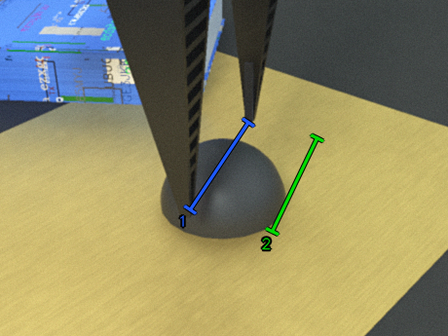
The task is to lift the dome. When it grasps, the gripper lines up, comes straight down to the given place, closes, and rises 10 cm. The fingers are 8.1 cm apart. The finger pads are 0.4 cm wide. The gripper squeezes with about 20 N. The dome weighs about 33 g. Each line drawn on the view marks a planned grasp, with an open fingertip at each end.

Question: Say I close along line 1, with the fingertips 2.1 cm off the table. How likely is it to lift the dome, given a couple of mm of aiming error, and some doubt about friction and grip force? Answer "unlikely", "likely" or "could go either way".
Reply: unlikely
